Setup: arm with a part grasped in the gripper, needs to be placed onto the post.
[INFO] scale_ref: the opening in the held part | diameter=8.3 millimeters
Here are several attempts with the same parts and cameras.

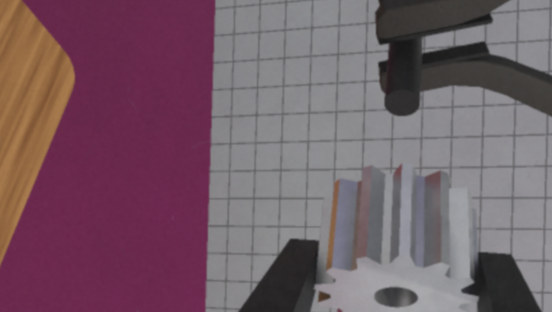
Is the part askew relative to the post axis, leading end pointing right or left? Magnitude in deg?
left, 1 deg
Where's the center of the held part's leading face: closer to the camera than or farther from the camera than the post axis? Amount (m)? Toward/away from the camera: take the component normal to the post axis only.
farther, 0.0015 m
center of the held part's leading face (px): (398, 211)

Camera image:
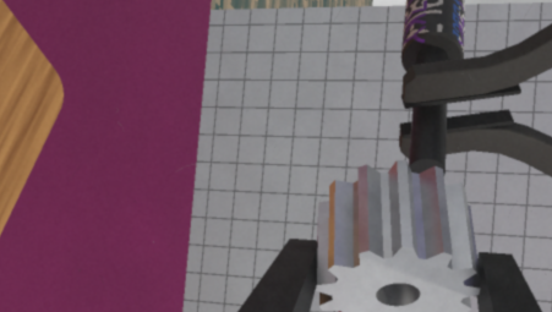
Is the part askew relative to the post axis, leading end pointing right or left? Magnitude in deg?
left, 6 deg
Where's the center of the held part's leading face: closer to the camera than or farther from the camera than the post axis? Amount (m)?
closer, 0.0019 m
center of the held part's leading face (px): (393, 212)

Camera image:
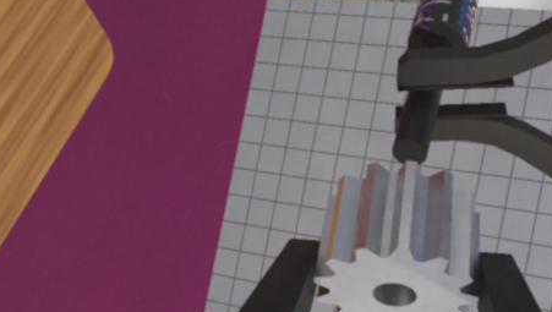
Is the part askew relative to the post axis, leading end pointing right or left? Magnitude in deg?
left, 7 deg
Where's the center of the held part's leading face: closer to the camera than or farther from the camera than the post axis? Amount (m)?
closer, 0.0035 m
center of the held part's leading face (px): (402, 212)

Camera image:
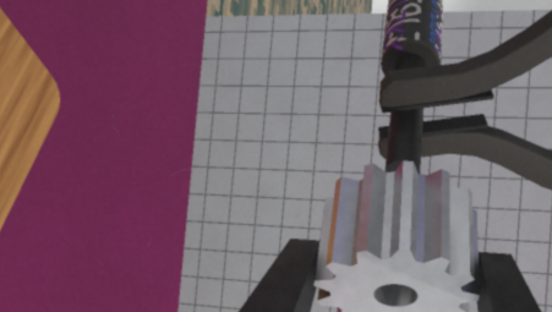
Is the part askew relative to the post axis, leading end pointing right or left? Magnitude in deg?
left, 1 deg
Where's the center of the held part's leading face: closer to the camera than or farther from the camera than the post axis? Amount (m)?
closer, 0.0067 m
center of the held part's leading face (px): (399, 212)

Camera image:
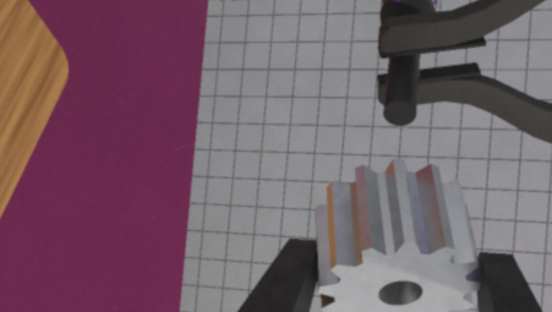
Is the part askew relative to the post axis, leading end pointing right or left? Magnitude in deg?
left, 9 deg
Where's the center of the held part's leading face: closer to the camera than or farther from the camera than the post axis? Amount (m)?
closer, 0.0054 m
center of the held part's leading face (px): (390, 213)

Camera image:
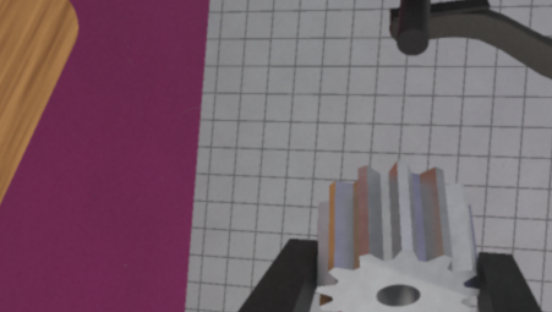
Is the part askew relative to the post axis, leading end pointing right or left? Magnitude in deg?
left, 6 deg
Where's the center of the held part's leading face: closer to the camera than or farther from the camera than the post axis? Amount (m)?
closer, 0.0015 m
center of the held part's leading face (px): (393, 212)

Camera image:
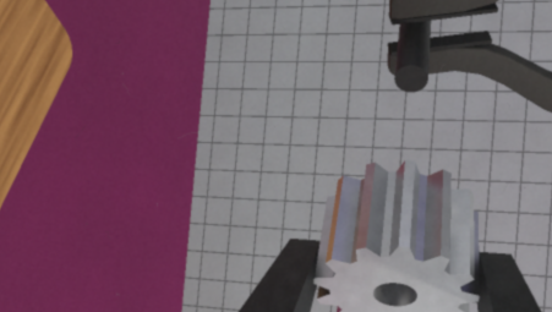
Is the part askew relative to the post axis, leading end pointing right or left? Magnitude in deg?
0 deg
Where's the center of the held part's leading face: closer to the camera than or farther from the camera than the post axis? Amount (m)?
0.0000 m
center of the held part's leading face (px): (401, 212)

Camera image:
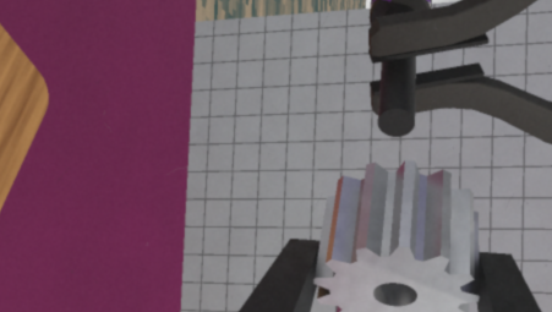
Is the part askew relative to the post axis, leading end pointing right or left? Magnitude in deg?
right, 2 deg
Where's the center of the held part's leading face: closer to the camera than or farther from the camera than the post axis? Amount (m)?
farther, 0.0054 m
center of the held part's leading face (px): (401, 212)
